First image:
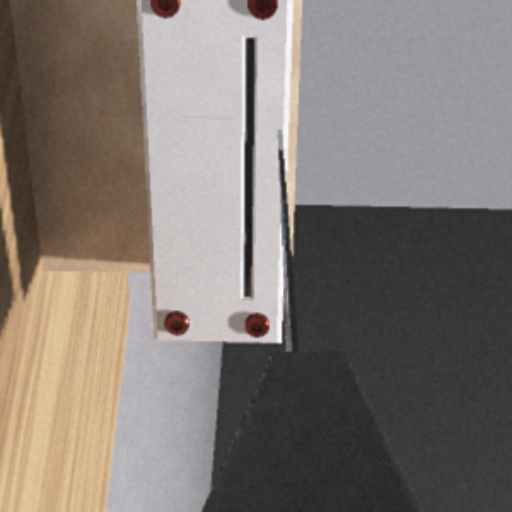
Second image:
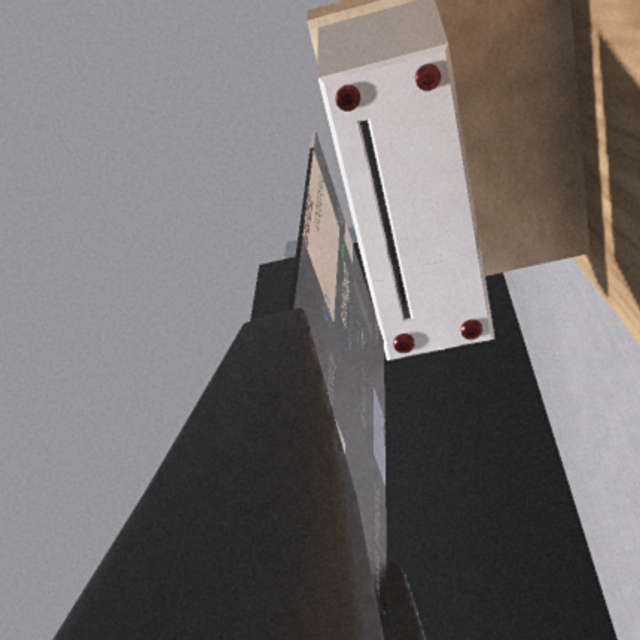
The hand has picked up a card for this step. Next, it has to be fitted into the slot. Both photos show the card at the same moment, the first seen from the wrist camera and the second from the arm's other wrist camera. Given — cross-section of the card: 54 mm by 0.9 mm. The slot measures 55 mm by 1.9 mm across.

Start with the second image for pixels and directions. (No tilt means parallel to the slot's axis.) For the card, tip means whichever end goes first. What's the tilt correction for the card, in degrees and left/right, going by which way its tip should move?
3° left
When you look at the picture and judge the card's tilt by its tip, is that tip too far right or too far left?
The tip is too far right.
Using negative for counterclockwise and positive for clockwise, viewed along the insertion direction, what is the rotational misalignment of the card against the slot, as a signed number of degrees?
-4°
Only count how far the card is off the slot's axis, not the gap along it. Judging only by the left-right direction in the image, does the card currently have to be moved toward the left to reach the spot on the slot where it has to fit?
No
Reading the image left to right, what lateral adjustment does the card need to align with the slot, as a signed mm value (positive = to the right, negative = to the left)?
+8.9 mm
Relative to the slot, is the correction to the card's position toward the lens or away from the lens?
Away from the lens
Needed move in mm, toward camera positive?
-7.6 mm
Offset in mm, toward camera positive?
7.6 mm
